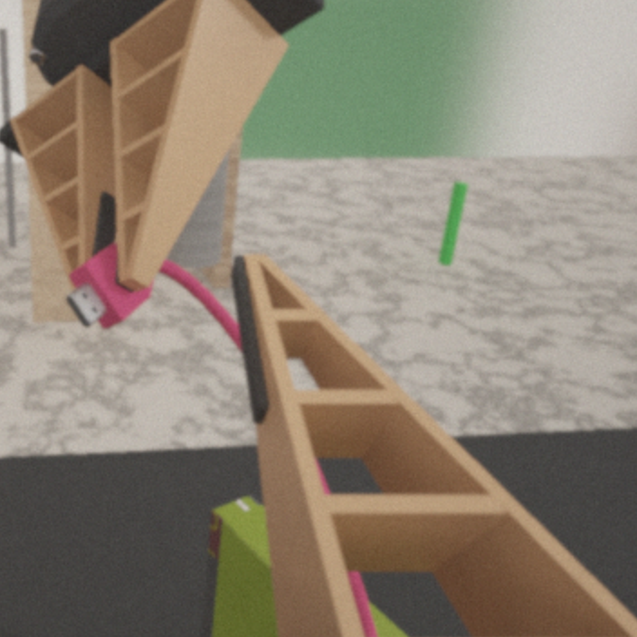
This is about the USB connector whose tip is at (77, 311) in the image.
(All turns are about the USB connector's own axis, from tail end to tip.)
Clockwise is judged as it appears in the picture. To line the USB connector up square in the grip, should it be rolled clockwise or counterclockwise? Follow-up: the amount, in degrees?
6° clockwise
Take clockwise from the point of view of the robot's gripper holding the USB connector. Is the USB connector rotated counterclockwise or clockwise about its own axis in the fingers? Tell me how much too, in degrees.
6° clockwise
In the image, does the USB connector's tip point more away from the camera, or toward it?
Toward
